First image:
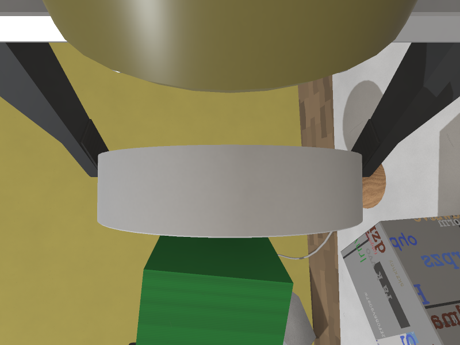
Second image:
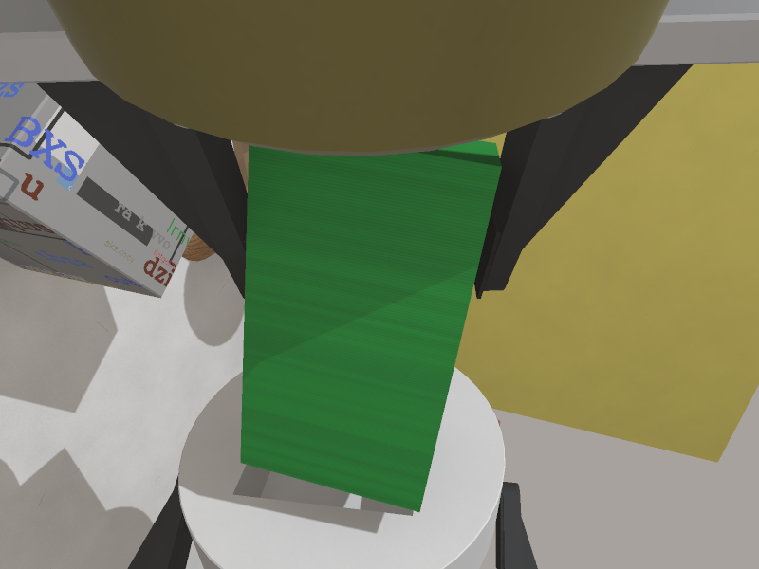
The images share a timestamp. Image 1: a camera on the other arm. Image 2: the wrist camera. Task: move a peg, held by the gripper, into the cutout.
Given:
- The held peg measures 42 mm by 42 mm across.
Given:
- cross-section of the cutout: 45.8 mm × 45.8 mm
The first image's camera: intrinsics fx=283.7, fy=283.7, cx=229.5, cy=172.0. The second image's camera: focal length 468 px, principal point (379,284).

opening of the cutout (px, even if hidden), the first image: (233,214)
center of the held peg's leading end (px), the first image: (218,246)
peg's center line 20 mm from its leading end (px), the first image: (211,299)
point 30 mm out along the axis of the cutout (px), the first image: (233,295)
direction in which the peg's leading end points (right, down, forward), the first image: [0.13, -0.98, -0.12]
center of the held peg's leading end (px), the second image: (351,427)
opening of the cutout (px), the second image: (339,432)
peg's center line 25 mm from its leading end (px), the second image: (363,345)
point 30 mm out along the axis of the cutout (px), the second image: (332,351)
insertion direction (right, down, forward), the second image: [0.02, 0.86, 0.52]
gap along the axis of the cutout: 10.6 mm
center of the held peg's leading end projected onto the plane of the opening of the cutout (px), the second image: (353,453)
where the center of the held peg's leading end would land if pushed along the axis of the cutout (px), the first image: (218,216)

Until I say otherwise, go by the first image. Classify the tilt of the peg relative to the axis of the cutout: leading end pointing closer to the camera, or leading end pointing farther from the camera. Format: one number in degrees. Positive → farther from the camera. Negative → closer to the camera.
-9

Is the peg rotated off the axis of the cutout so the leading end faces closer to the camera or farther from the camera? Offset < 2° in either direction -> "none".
closer

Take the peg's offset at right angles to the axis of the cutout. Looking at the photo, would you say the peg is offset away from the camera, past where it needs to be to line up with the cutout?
No

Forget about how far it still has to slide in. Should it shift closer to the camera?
No

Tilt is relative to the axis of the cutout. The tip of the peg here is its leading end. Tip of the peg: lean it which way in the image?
Left

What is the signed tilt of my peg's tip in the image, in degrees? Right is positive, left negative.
8°

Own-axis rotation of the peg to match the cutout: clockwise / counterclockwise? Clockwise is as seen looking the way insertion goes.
counterclockwise

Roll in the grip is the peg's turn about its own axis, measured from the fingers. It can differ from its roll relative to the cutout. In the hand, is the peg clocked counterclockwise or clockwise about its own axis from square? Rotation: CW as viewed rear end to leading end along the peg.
clockwise

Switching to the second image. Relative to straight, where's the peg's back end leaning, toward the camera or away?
It's leaning away from the camera.

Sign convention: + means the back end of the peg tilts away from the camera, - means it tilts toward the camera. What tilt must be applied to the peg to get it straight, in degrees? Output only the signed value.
-7

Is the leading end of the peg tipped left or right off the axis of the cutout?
left

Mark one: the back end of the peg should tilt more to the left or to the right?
left
